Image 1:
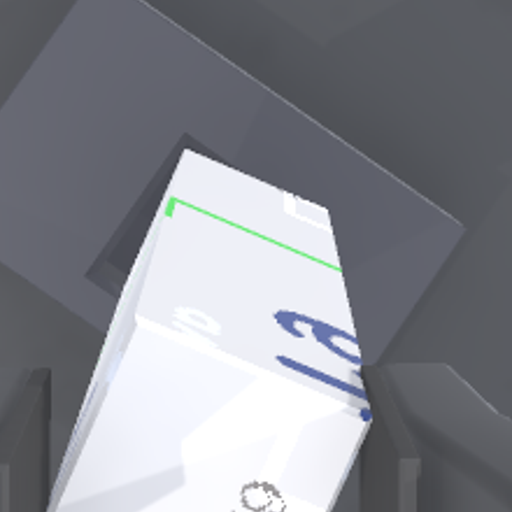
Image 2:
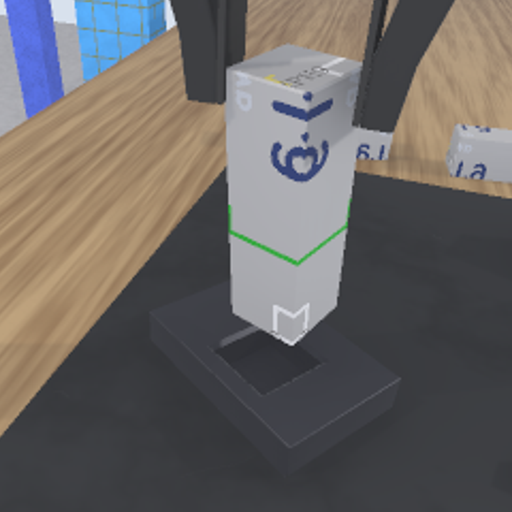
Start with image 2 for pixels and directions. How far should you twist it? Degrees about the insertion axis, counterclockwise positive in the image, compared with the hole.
-11.5
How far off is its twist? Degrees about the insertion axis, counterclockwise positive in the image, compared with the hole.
+11.5
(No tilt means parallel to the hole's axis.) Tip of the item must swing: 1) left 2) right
1
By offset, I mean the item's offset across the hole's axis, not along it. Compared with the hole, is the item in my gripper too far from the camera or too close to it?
It's too far from the camera.
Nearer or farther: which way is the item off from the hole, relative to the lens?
Farther
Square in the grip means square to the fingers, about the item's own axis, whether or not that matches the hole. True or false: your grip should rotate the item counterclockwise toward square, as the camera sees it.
True
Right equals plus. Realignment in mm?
-4.2 mm
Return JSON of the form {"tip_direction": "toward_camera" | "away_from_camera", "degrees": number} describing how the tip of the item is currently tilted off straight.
{"tip_direction": "away_from_camera", "degrees": 4.3}
